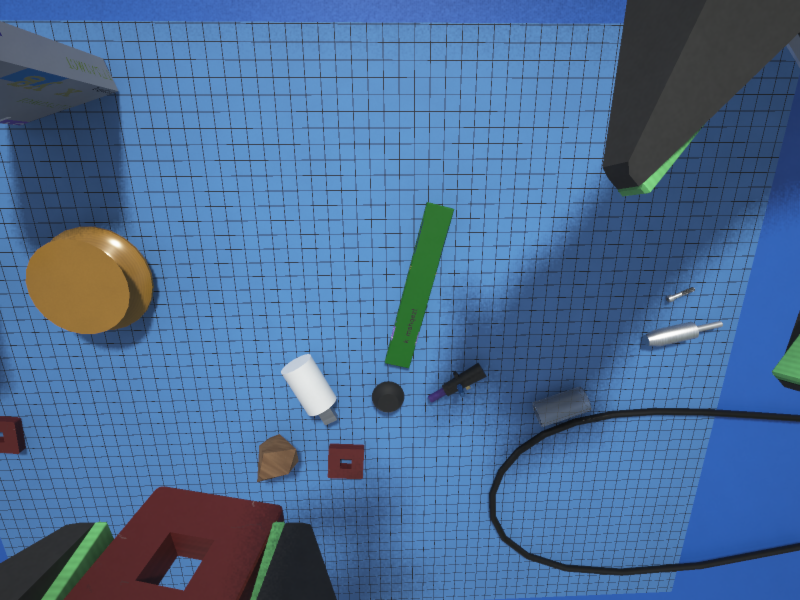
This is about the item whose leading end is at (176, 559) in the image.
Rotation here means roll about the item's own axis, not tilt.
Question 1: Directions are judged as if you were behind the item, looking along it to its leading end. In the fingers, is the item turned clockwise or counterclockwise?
Counterclockwise
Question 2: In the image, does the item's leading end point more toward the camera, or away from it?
Toward
